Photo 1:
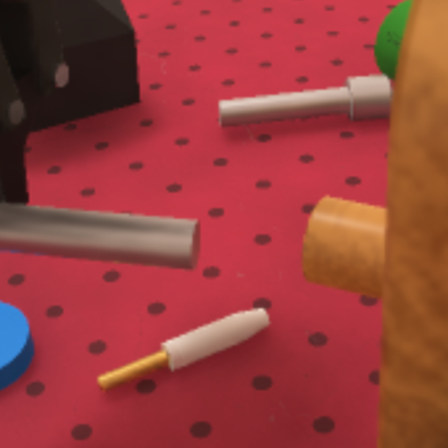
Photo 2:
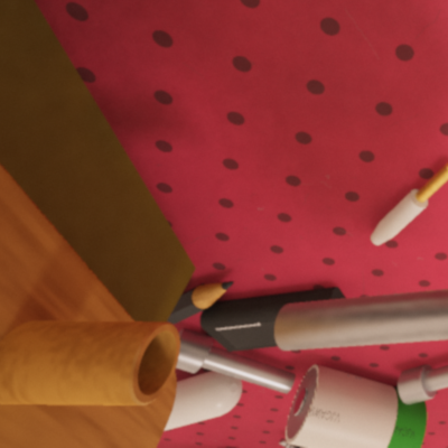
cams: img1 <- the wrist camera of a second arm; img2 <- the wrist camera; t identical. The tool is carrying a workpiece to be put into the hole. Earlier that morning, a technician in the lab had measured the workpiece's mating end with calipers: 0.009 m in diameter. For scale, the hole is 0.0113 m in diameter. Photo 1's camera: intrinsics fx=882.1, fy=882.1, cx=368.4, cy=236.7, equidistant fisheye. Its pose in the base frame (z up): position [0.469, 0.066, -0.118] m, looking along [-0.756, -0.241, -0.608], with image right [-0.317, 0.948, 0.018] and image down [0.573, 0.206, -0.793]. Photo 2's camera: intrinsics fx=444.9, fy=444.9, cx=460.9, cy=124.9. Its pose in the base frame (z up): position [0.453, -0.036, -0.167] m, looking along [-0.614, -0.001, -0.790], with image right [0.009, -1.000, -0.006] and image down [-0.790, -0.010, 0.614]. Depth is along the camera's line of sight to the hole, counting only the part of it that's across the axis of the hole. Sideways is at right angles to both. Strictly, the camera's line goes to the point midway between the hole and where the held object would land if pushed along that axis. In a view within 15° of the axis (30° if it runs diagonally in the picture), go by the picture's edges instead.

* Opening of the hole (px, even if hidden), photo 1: (317, 239)
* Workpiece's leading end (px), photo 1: (196, 245)
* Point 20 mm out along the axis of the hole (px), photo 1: (209, 215)
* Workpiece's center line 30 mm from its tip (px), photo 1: (39, 230)
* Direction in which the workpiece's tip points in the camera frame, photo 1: [1.00, 0.09, 0.02]
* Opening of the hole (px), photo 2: (158, 362)
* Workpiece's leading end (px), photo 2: (288, 326)
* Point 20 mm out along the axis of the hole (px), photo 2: (259, 363)
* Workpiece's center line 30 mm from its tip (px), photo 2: (422, 315)
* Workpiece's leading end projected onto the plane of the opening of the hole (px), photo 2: (177, 325)
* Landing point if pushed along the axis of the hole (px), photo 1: (317, 273)
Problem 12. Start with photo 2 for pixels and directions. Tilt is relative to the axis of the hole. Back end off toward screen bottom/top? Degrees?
Toward screen top, 4°
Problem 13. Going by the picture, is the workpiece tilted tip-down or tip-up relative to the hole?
tip-down
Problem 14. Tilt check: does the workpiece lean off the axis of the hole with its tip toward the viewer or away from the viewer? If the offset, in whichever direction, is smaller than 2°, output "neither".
Away
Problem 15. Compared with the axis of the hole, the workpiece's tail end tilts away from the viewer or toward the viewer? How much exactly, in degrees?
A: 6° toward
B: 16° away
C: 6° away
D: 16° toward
D
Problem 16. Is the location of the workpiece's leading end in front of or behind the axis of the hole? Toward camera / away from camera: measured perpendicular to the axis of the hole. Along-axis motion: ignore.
Behind
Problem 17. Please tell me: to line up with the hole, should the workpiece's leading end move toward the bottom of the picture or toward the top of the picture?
Down
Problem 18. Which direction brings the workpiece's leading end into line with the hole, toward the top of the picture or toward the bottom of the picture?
Down
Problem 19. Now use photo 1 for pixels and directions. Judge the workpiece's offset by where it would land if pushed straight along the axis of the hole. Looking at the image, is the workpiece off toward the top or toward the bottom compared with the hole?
It's off toward the bottom of the image.
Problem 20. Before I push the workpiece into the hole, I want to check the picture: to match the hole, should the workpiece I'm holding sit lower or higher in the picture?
higher
